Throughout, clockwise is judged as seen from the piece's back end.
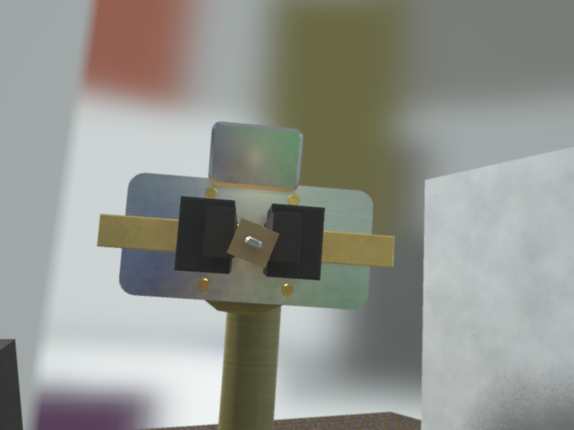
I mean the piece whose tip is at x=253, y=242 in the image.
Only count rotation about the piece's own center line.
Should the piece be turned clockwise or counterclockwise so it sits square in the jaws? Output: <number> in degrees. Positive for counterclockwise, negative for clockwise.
-18
